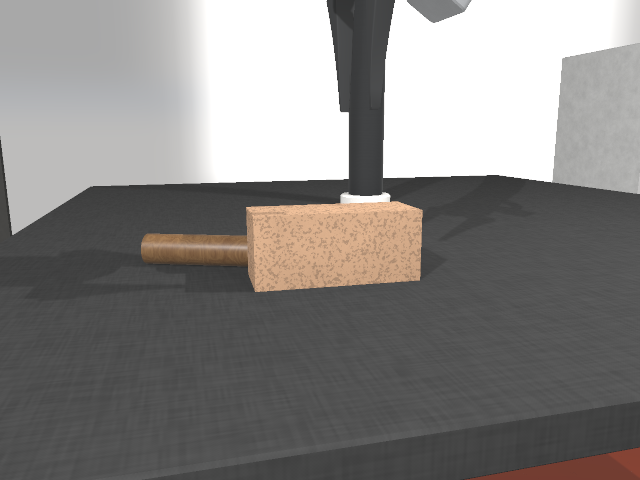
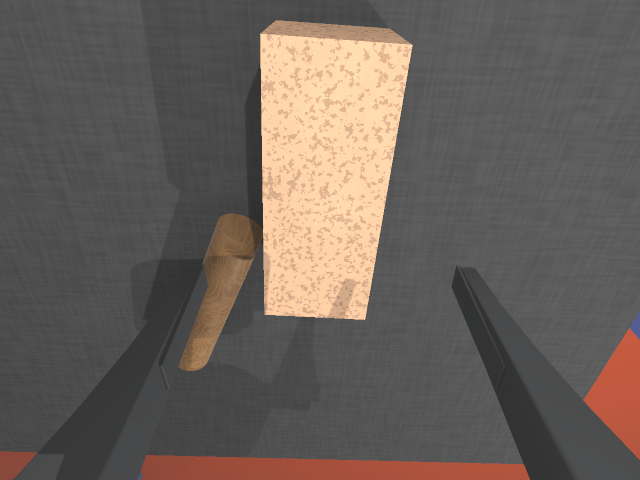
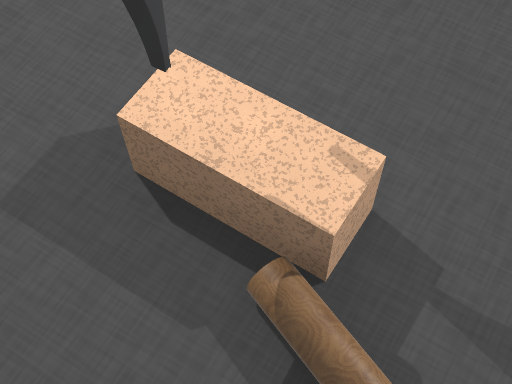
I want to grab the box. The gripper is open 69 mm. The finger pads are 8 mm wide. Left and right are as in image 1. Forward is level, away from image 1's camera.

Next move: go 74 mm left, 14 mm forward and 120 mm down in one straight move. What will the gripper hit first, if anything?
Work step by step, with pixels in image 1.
Path of the gripper's tip: (358, 110) to (278, 242)
Height above the table: 149 mm to 29 mm
After 101 mm, a finger hits the box at (314, 211).
Answer: The box
